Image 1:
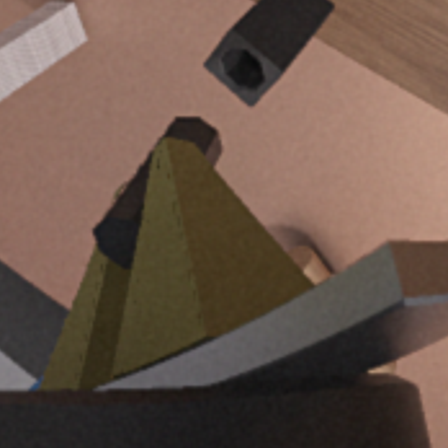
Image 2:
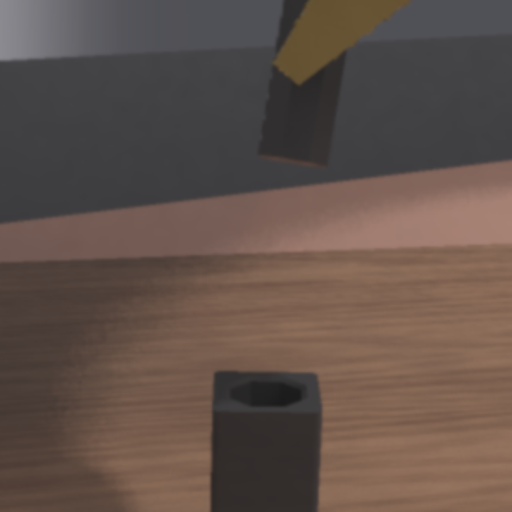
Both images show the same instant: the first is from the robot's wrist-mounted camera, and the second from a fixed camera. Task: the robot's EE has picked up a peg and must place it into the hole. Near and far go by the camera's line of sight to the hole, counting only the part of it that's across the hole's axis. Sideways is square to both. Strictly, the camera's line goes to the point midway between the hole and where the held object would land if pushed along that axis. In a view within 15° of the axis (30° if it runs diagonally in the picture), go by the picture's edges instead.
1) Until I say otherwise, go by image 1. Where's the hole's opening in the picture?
[241, 69]
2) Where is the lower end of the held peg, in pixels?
[193, 140]
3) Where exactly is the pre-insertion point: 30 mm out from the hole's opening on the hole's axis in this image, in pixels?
[180, 132]
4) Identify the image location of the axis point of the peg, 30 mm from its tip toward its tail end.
[137, 229]
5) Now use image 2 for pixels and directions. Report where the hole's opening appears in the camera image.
[266, 391]
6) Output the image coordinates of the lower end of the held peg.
[291, 161]
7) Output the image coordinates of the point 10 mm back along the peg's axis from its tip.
[300, 108]
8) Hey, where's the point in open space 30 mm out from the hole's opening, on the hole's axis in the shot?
[271, 233]
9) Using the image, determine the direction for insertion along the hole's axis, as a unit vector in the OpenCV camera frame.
[-0.04, 0.96, 0.27]
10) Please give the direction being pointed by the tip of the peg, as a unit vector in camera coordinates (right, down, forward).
[-0.17, 0.99, 0.00]
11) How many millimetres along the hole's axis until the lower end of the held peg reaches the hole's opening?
39.9 mm
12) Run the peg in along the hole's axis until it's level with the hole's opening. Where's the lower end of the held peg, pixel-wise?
[284, 362]
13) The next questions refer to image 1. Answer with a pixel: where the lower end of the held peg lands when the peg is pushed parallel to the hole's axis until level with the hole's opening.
[276, 48]
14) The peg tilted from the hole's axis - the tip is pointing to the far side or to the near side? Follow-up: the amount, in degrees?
Far side, 15°
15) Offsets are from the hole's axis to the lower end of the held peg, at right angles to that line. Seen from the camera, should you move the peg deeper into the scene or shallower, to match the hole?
Deeper
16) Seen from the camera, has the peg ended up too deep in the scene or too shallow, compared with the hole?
Too shallow
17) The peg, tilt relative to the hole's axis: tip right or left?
Left
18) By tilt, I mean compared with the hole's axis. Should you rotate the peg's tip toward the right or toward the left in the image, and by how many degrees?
Toward the right, 8°
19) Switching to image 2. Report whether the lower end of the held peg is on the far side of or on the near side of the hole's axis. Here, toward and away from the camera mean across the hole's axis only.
Far side
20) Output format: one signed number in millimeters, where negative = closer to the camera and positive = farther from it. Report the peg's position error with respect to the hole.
15.1
